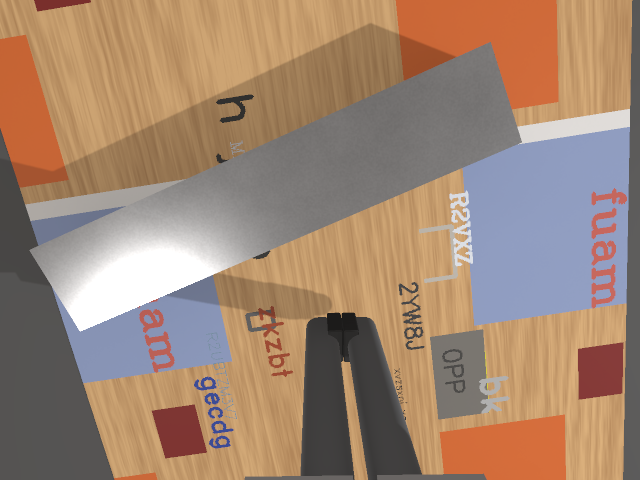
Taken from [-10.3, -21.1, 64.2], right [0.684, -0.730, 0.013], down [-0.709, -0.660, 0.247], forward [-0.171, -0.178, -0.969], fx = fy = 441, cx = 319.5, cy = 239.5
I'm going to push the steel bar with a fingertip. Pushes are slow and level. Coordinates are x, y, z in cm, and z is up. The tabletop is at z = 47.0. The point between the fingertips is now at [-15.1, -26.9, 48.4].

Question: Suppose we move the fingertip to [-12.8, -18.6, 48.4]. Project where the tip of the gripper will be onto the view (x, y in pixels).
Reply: [213, 132]

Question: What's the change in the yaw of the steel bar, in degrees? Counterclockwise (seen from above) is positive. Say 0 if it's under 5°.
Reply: -29

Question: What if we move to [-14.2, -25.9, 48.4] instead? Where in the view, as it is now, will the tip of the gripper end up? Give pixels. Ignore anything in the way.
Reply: [338, 294]

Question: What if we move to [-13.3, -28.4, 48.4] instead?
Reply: [399, 318]
